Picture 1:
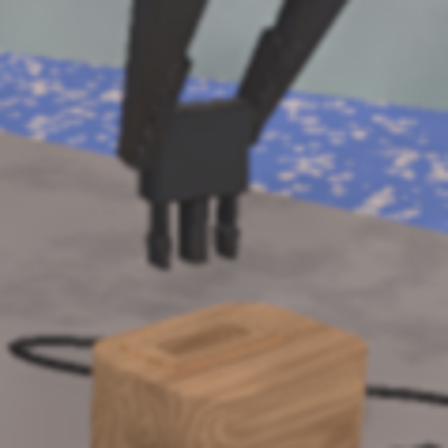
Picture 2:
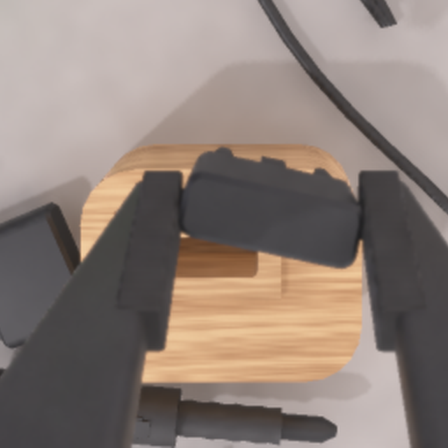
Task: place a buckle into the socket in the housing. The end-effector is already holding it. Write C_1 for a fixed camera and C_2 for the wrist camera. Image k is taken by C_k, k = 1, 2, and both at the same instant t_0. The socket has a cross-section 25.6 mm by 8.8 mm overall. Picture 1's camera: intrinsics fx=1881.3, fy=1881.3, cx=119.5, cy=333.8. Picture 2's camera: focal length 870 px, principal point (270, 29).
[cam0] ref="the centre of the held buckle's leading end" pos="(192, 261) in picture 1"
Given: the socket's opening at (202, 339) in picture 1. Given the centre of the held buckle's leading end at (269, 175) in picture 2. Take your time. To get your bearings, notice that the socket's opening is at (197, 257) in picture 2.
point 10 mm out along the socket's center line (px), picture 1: (204, 299)
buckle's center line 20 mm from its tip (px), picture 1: (194, 182)
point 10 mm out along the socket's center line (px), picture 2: (193, 273)
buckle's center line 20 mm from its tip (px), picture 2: (270, 196)
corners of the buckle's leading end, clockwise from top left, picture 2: (219, 146), (327, 169), (319, 205), (211, 182)
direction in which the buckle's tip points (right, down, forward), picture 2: [-0.01, -0.01, 1.00]
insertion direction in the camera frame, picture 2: [0.00, -0.06, 1.00]
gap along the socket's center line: 10.9 mm
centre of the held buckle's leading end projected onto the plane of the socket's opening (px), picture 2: (269, 164)
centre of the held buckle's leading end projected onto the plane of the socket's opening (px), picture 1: (190, 303)
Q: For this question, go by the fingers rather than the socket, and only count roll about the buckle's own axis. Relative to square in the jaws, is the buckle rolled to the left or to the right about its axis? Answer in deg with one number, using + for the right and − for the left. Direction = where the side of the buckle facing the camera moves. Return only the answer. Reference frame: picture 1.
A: -12.3
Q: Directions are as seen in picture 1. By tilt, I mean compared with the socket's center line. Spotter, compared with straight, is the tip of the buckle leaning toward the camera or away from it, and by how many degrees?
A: Toward the camera, 2.3°
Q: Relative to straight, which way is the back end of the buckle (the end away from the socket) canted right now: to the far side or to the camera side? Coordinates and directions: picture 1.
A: Far side
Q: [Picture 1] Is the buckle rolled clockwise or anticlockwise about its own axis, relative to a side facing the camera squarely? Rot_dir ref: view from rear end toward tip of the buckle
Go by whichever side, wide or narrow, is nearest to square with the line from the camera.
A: anticlockwise
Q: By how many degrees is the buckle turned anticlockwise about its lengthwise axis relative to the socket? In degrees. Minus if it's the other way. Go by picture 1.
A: -12.3
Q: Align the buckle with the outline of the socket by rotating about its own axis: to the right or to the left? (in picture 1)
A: right
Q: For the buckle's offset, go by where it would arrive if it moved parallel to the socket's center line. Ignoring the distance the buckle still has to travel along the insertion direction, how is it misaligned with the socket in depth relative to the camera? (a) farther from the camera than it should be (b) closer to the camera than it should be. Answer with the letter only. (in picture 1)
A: a
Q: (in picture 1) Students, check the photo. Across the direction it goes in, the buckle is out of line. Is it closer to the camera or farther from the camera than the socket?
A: Farther
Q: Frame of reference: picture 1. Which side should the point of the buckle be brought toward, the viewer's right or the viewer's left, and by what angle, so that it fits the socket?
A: The viewer's left, 1.5°
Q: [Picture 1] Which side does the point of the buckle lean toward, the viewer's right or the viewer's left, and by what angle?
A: The viewer's right, 1.5°
